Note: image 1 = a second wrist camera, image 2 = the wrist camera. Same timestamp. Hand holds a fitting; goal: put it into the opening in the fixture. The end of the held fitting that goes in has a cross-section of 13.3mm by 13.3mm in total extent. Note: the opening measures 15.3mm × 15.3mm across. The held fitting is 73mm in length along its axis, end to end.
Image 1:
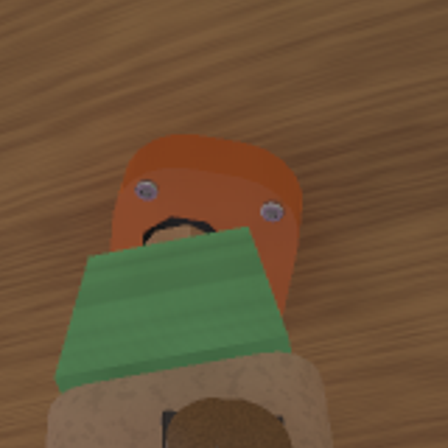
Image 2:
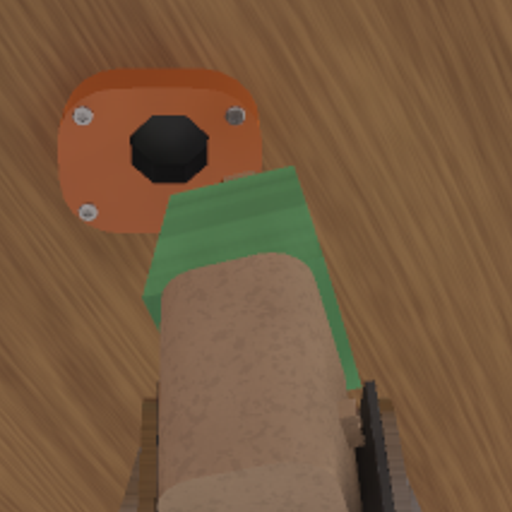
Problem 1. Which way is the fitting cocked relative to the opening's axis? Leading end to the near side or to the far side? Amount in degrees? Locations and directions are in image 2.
10 deg to the near side
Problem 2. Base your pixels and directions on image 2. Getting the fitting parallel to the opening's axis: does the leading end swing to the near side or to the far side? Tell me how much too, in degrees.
10 deg to the far side
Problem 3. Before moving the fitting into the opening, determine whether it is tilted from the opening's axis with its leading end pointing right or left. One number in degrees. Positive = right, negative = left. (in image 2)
0
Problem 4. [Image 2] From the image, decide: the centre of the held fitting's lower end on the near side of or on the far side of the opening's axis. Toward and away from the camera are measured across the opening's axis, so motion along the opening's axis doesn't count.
far side
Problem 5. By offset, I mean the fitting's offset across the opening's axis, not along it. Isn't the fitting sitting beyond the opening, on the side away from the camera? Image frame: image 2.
Yes
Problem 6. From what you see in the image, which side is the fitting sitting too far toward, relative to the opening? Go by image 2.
The right
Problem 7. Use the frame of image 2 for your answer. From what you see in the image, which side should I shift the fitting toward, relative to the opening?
The left
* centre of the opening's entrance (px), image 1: (185, 252)
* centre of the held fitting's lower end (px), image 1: (180, 258)
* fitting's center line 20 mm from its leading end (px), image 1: (186, 346)
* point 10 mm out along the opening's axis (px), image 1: (177, 289)
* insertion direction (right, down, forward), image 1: [0.18, -0.75, 0.63]
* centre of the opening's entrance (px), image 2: (169, 150)
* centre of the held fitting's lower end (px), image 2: (247, 199)
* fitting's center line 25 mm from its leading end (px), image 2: (254, 295)
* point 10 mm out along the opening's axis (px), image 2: (168, 173)
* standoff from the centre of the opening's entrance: 19.3 mm
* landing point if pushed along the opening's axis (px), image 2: (243, 152)
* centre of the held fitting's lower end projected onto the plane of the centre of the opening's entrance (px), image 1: (196, 187)
